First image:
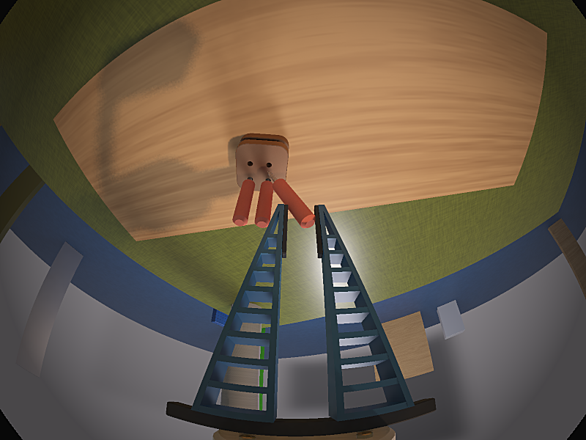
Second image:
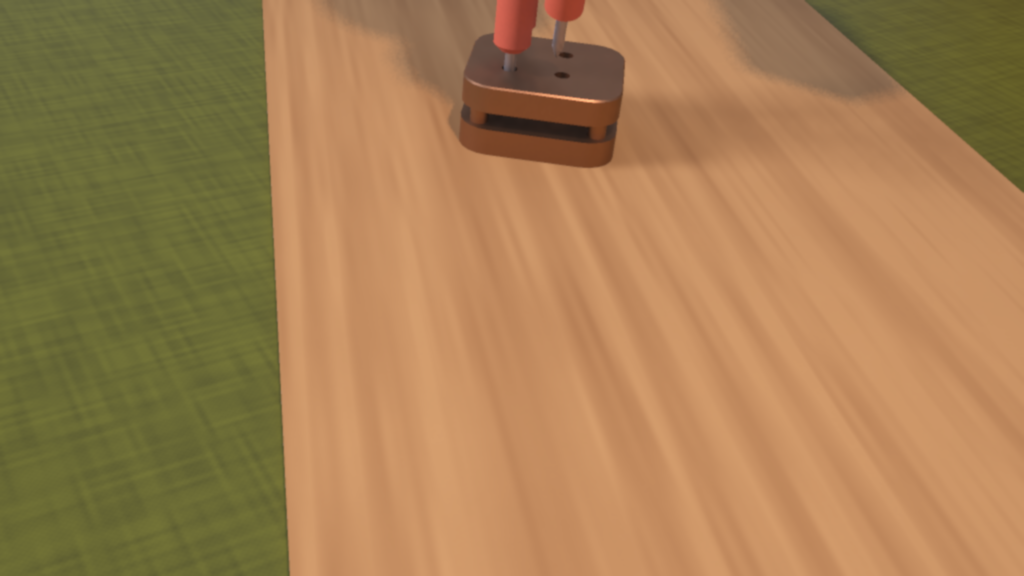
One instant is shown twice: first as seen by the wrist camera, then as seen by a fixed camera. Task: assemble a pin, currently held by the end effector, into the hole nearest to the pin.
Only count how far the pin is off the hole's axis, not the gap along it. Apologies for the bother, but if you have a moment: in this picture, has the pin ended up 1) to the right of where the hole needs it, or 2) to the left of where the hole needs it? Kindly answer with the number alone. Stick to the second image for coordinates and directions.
2

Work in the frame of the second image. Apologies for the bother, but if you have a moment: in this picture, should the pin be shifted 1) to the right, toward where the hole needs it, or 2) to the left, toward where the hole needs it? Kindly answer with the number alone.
1

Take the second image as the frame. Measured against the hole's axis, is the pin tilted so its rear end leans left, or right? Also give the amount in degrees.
right, 2°

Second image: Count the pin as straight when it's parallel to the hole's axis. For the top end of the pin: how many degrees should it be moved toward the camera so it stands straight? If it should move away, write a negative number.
-28°

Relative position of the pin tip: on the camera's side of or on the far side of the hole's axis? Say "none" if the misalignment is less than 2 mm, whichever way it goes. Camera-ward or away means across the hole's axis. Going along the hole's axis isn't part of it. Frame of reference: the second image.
none
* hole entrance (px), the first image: (268,165)
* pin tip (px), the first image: (267,170)
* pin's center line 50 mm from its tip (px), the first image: (301,212)
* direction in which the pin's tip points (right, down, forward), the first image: [-0.47, -0.63, 0.62]
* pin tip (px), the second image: (556,57)
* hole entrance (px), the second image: (562,75)
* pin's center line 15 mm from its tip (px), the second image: (562,18)
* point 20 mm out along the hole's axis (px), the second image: (571,3)
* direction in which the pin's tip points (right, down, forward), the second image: [-0.07, 0.47, 0.88]
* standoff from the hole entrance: 0.48 cm
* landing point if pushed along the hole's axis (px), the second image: (553,73)
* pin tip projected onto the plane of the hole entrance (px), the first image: (268,167)

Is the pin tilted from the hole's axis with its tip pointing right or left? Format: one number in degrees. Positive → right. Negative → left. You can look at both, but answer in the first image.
-27

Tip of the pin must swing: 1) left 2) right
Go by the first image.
2
